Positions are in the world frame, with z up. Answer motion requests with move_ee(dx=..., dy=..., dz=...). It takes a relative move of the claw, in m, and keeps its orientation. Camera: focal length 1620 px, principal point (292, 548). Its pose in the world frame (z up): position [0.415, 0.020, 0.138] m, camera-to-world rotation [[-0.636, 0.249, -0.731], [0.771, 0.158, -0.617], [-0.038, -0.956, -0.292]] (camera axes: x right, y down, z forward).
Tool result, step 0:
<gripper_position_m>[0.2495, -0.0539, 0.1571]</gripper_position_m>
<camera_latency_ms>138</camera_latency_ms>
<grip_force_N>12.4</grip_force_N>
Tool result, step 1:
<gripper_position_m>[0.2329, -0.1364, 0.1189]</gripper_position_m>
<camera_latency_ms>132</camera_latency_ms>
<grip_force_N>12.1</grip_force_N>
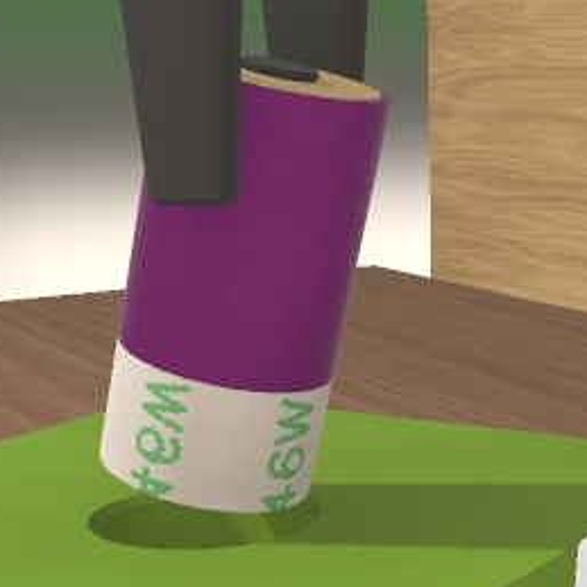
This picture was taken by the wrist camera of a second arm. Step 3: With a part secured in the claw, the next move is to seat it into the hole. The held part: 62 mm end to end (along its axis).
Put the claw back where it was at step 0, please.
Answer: move_ee(dx=0.0166, dy=0.0825, dz=0.0382)
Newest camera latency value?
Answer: 132 ms
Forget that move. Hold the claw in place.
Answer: move_ee(dx=0.0000, dy=0.0000, dz=0.0000)
